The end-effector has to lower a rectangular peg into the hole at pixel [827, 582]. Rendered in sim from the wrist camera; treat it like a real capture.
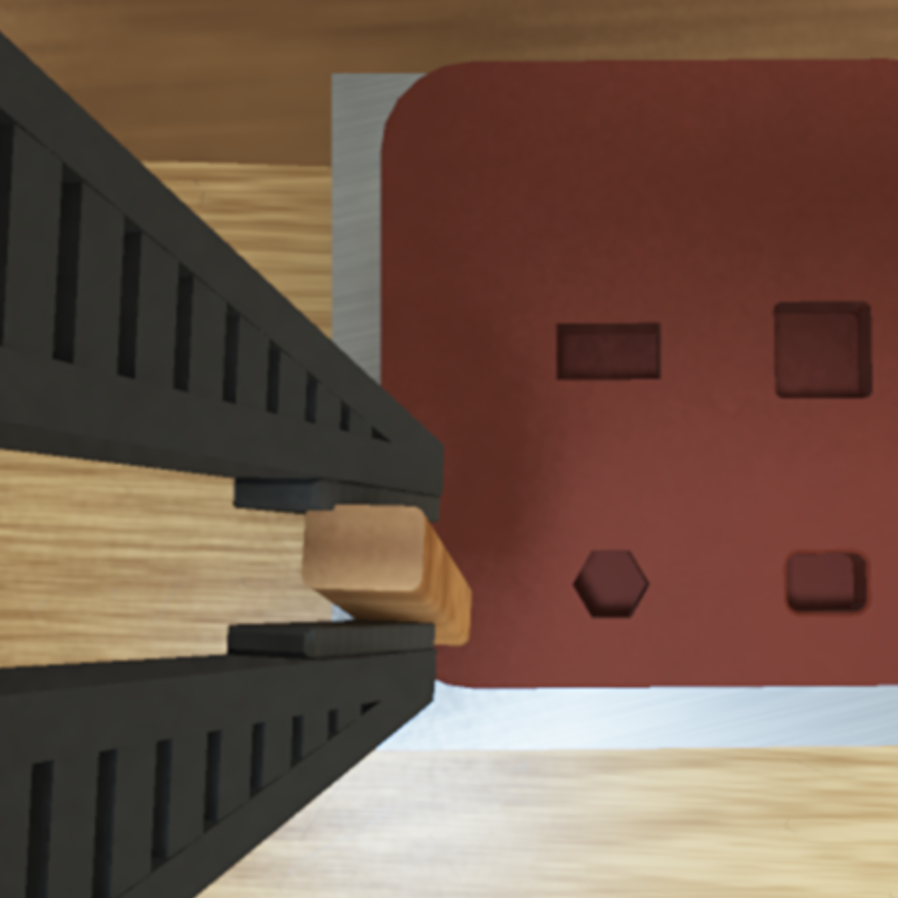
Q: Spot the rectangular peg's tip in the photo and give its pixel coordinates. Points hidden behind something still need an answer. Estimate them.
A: [426, 613]
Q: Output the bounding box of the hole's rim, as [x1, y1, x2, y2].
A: [786, 552, 868, 612]
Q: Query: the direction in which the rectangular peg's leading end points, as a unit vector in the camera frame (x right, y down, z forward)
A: [0.03, 0.20, 0.98]
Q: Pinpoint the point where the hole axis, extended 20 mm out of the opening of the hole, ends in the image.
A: [865, 583]
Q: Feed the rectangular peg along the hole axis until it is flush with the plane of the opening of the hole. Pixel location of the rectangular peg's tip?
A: [451, 605]
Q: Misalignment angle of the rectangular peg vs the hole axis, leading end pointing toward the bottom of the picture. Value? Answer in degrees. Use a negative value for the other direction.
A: 8
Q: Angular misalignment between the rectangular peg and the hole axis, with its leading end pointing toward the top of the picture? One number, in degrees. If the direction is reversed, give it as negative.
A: -8
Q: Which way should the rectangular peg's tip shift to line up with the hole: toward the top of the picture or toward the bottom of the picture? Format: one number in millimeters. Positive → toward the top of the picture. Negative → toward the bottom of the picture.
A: 2.7
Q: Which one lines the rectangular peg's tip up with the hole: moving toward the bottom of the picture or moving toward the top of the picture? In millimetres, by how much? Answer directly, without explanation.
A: 2.7 mm up
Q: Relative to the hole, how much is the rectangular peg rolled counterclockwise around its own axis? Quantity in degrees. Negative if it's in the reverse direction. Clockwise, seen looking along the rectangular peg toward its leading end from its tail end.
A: -2
